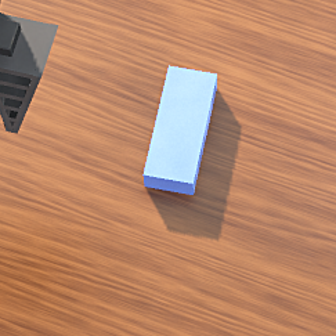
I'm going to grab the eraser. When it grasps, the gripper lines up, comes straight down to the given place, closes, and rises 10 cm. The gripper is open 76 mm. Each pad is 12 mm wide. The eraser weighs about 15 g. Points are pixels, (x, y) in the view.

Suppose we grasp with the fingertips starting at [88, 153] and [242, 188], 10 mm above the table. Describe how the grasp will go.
It's held firmly, and lifts cleanly.
